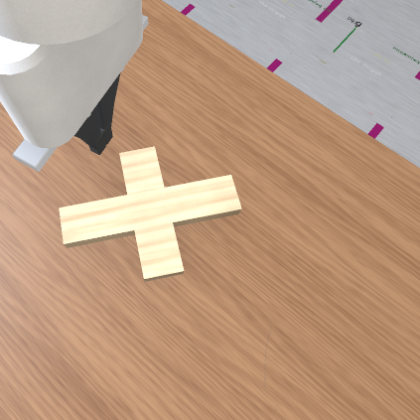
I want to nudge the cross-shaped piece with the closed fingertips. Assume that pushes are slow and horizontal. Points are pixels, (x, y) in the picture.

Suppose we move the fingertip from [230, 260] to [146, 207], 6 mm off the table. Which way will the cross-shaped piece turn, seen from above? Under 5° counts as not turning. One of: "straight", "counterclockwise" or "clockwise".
straight
